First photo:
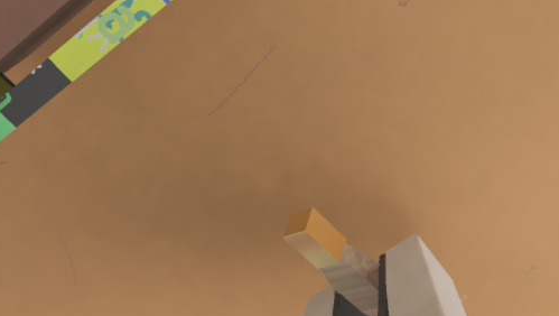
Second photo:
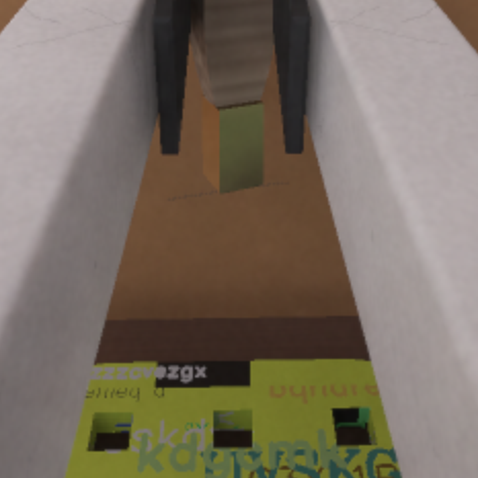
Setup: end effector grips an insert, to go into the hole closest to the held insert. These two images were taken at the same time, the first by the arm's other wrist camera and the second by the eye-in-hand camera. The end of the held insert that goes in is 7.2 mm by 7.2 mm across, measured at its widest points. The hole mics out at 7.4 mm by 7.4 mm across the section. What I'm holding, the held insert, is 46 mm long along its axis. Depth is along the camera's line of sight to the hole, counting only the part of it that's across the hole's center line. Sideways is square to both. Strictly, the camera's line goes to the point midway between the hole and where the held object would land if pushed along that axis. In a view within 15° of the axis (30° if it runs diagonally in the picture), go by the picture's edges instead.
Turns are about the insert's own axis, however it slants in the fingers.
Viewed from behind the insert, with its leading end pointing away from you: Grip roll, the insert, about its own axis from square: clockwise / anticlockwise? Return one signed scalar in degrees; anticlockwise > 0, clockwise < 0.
23
